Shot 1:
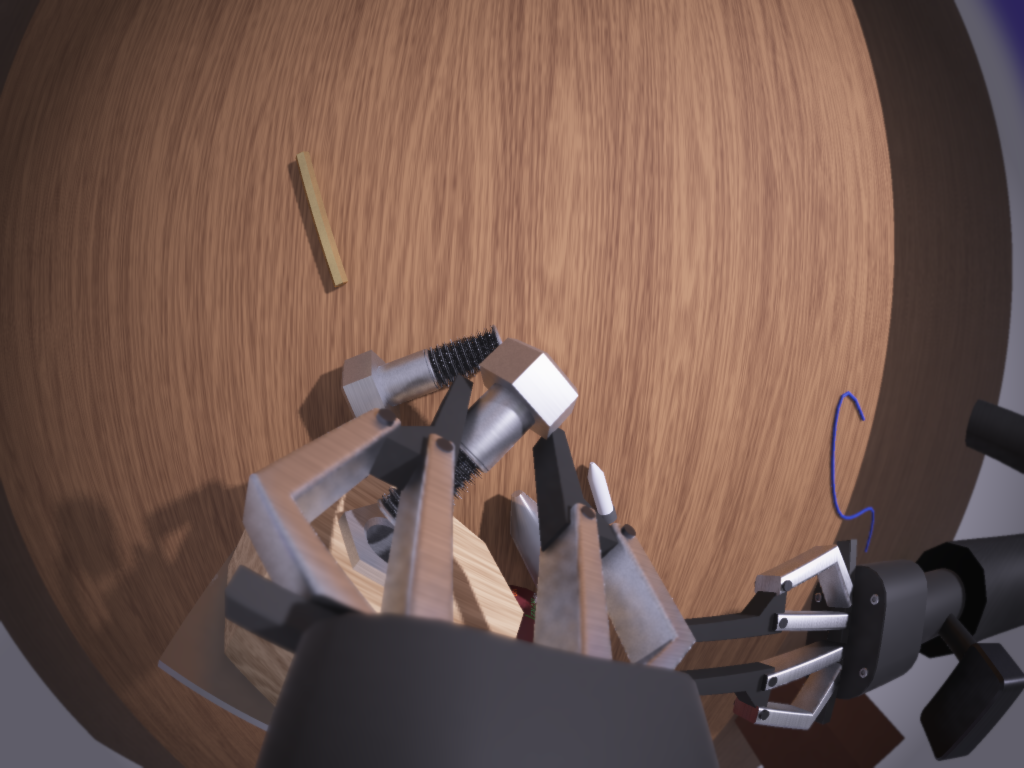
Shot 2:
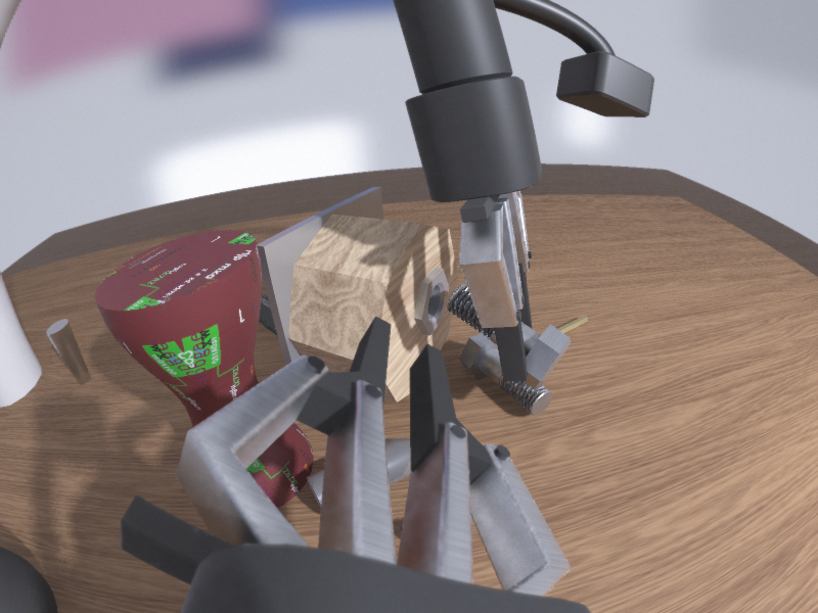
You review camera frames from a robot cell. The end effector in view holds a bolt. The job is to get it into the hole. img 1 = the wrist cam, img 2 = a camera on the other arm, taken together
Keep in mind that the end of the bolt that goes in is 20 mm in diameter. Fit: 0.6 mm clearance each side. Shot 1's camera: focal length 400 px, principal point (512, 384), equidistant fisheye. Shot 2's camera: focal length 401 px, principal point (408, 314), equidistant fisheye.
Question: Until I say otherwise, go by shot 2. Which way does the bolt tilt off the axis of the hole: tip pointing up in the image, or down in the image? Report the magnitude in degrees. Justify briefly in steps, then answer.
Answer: Tip at (456, 296)
50 mm back along its center line: (524, 344)
If it were straight, that would be at (537, 313)
The difference has a component of 32.4 px down in the image
At about 1.75 px/mm, that's 32.4 / 1.75 = 18.5 mm
Its back end leans asin(18.5 / 50) = 22° that way, so its tip points up in the image
So: 22° up
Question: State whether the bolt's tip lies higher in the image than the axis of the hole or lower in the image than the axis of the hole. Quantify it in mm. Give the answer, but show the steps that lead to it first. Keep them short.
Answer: Tip at (456, 296), hole at (436, 302)
Gap along the axis ≈ 10.8 mm
Pushed straight in, it lands at (439, 293)
Its miss has a component of 9.7 px up in the image
Scale that way ≈ 1.64 px/mm
Offset = 9.7 / 1.64 = 5.9 mm
So: 5.9 mm higher
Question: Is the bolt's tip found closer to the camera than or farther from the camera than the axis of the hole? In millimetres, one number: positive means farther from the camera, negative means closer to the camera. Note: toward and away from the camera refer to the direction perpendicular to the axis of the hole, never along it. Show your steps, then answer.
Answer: Shot 2: tip at (456, 296), hole at (436, 302)
Shot 1: tip at (397, 521), hole at (395, 543)
Let g be the gap along the axis, d the offset away from shot 2's camera, and s the offset downward in shot 2
s ≈ -6.0 mm
In shot 2 it looks 10.9 mm out along the axis: 0.94 g + 0.35 d = 10.9
In shot 1 it looks -3.9 mm across the axis (right is positive): -0.96 d + 0.29 s = -3.9
Solving: g = 10.8 mm, d = 2.3 mm
So: 2.3
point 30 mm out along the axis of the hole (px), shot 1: (443, 483)
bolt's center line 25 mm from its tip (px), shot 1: (449, 469)
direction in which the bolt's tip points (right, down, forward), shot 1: [-0.68, 0.68, -0.26]
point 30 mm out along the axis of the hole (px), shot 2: (483, 312)
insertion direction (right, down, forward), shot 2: [-0.89, -0.21, 0.41]
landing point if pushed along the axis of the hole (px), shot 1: (381, 542)
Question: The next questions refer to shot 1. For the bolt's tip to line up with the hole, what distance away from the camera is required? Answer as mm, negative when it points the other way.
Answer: 5.0
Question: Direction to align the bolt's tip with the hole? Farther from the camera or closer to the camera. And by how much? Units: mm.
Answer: 5.0 mm farther
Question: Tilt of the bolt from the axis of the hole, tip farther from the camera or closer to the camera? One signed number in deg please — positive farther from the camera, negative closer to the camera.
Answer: -21
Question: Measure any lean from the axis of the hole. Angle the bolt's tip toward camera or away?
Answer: away
